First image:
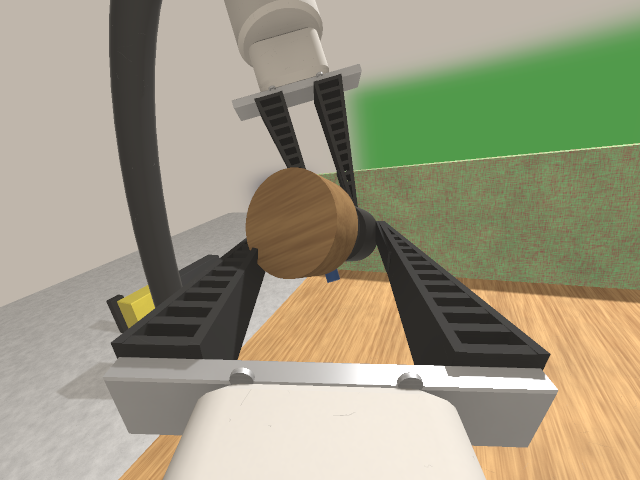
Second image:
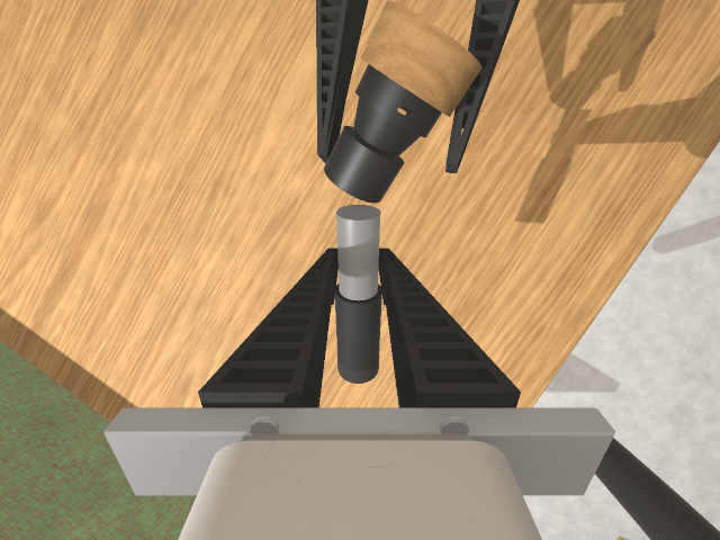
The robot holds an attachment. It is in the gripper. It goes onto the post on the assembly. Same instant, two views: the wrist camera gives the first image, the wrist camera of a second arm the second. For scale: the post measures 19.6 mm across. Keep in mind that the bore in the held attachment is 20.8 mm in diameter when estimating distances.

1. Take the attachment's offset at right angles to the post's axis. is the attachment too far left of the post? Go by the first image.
no

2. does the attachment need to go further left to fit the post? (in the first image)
yes

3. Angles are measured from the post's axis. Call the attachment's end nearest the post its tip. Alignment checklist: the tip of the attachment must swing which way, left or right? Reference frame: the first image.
left

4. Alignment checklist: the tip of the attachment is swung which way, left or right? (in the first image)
right

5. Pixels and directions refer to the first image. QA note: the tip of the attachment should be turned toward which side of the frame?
Left

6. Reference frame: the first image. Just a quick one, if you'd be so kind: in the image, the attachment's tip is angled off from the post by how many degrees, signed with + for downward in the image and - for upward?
-5°

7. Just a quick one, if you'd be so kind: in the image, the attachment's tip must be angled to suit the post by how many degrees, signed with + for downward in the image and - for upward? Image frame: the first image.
+5°

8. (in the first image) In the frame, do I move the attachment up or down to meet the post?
up

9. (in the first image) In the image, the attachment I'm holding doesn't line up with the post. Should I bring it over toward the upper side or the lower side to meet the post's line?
upper

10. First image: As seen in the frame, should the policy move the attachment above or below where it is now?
Above
